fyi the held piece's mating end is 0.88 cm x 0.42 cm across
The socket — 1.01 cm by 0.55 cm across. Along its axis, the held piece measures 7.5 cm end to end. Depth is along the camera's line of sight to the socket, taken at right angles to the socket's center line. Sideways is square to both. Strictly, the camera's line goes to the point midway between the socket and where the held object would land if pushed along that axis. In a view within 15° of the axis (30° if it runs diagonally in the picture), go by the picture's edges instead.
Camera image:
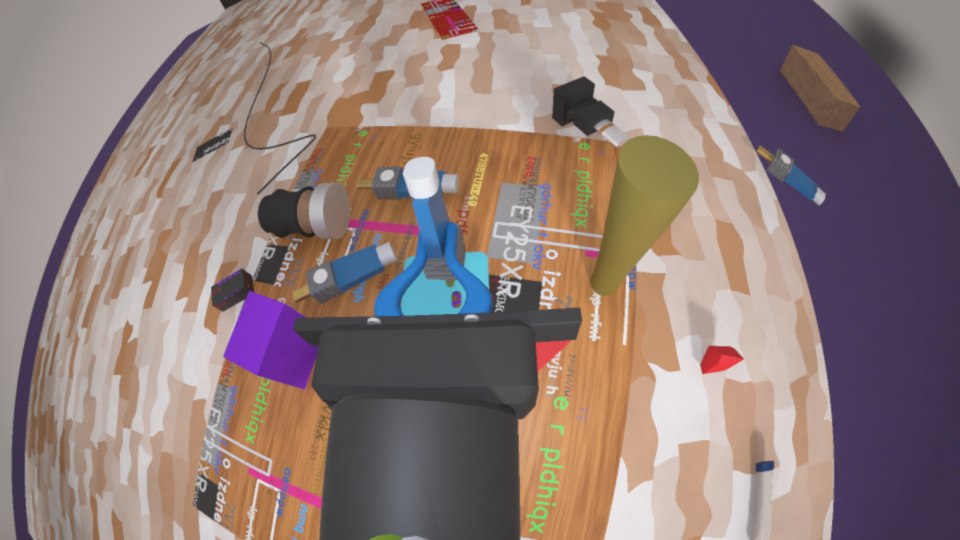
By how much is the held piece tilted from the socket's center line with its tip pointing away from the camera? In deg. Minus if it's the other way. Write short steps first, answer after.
If it were straight, the held piece would be seen about 26° from end-on
It's seen about 34° from end-on
Its top leans 34 - 26 = 8° farther from the camera, so its tip points closer to the camera
Final answer: -8
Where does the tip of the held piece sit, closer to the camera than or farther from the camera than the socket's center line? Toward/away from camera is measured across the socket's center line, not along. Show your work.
Tip at (451, 280), socket at (456, 299)
Gap along the axis ≈ 17.9 mm
Pushed straight in, it lands at (456, 293)
Its miss has a component of 5.8 px farther from the camera
Scale that way ≈ 1.65 px/mm
Offset = 5.8 / 1.65 = 3.5 mm
Final answer: farther
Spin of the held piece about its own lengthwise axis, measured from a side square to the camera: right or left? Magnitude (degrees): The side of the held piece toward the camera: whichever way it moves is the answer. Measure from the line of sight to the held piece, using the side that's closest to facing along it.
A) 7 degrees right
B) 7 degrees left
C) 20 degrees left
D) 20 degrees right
C
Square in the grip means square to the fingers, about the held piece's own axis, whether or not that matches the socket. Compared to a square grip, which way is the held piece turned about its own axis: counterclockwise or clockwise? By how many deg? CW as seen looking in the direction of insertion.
4 degrees clockwise
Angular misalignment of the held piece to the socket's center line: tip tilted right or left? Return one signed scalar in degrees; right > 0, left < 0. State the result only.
-4
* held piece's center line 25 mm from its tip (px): (442, 251)
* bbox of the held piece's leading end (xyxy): [446, 273, 455, 287]
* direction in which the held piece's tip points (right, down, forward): [0.11, 0.56, 0.82]
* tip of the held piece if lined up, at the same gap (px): (450, 287)
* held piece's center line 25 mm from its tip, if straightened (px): (441, 258)
